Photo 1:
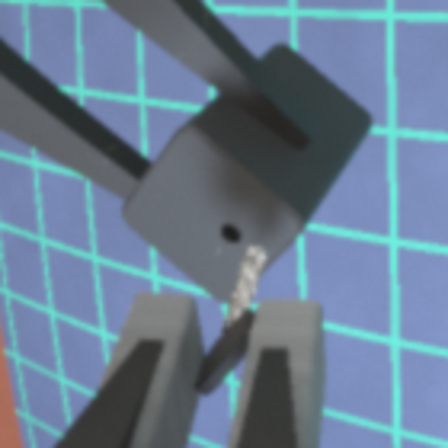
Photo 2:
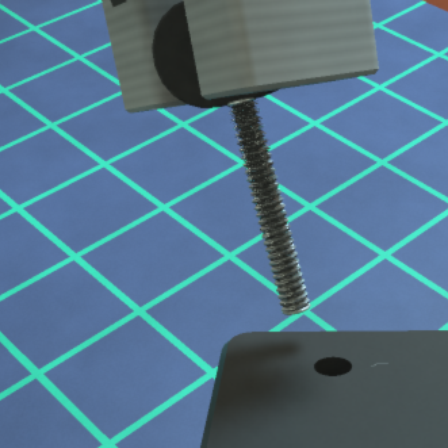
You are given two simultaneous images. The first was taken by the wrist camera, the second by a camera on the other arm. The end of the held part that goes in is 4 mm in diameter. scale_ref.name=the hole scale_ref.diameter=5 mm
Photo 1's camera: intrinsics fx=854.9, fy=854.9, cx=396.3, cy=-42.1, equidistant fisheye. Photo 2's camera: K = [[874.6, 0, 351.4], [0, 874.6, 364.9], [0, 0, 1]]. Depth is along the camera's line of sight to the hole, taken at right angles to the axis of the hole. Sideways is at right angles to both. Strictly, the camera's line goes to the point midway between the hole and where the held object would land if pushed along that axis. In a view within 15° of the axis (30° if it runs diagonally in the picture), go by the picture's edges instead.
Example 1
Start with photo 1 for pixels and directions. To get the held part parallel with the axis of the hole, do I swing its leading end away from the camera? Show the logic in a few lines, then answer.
Leading end at (255, 253)
30 mm back along its center line: (229, 341)
If it were straight, that would be at (187, 345)
The difference has a component of 24.0 px towards the camera
At about 3.74 px/mm, that's 24.0 / 3.74 = 6.4 mm
Its back end leans asin(6.4 / 30) = 12° that way, so its leading end points away from the camera
=> No
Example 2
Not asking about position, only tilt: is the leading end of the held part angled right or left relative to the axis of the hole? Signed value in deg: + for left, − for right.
10
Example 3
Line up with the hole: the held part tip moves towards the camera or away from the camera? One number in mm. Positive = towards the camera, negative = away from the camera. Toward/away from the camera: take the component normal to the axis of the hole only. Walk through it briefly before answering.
Photo 1: leading end at (255, 253), hole at (230, 233)
Photo 2: leading end at (296, 310), hole at (333, 366)
Let g be the gap along the axis, d the offset away from photo 1's camera, and s the offset to the right in photo 1
s ≈ 6.4 mm
In photo 1 it looks 0.0 mm out along the axis: 0.67 g + 0.74 d - 0.02 s = 0.0
In photo 2 it looks -4.7 mm across the axis (right is positive): 1.0 d - 0.05 s = -4.7
Solving: g = 5.0 mm, d = -4.4 mm
=> -4.4
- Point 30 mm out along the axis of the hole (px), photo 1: (161, 318)
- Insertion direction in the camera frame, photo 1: [0.26, -0.25, 0.93]
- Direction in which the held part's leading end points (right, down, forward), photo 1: [0.00, -0.18, 0.98]
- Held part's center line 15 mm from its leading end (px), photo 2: (267, 198)
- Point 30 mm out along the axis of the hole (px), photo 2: (330, 133)
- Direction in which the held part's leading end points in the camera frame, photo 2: [0.22, 0.91, 0.35]
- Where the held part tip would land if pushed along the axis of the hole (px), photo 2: (297, 343)
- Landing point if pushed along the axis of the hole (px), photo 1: (265, 240)
